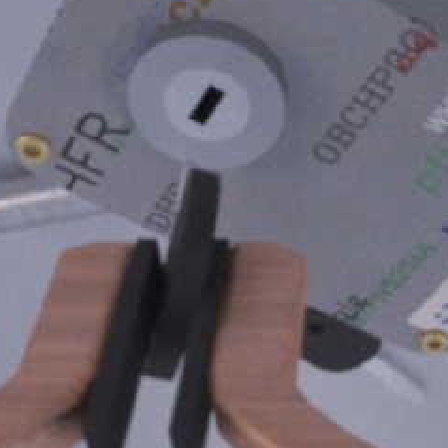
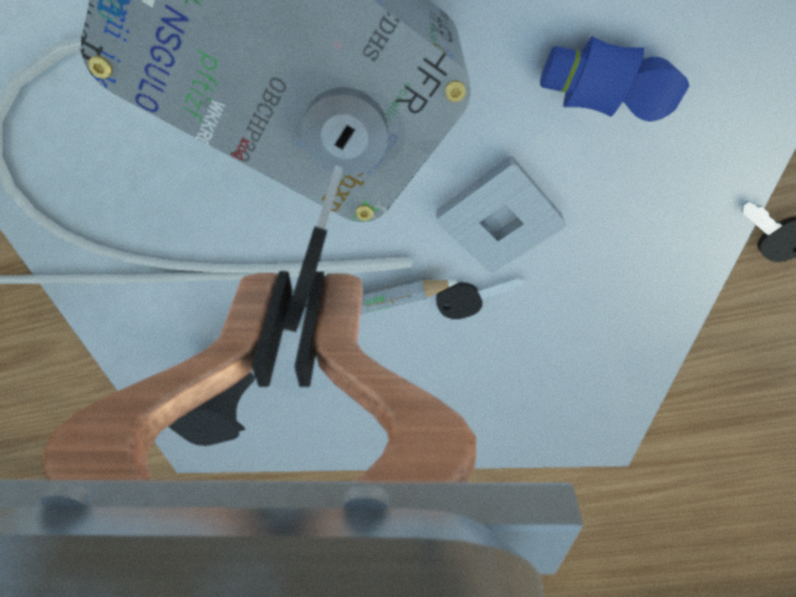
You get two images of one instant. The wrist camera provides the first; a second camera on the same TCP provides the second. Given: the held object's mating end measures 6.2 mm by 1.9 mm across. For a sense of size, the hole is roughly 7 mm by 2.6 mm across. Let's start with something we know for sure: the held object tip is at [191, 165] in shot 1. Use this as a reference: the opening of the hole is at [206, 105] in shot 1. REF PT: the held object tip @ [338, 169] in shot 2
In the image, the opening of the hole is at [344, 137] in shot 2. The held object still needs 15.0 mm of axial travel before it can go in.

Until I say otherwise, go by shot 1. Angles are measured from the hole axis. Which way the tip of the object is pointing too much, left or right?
It points too much to the left.
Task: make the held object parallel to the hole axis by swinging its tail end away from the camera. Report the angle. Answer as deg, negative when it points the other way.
18
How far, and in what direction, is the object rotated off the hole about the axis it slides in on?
14 degrees counterclockwise
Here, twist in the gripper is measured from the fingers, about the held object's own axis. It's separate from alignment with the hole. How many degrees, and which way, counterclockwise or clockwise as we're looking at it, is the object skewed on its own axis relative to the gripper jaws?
19 degrees clockwise
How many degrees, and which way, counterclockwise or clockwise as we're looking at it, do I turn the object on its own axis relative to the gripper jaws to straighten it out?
19 degrees counterclockwise
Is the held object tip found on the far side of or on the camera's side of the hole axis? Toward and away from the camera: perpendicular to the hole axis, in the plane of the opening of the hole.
camera's side
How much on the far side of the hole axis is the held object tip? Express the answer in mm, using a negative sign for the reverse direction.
-1
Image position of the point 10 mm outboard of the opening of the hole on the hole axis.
[196, 147]
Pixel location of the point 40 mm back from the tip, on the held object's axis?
[177, 314]
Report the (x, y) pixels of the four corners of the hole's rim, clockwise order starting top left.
[209, 83], [226, 92], [203, 126], [187, 118]
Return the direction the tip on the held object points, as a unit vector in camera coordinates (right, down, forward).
[-0.14, -0.45, 0.88]
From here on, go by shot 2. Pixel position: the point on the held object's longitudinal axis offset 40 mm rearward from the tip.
[293, 316]
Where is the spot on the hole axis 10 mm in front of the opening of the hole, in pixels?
[340, 156]
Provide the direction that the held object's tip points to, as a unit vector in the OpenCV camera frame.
[0.15, -0.84, 0.51]
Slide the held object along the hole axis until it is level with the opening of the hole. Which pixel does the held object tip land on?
[344, 139]
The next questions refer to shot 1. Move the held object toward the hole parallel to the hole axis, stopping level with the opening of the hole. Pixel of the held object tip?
[207, 101]
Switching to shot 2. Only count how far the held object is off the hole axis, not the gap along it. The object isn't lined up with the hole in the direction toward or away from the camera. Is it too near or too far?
Too far
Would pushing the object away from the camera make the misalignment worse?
Yes
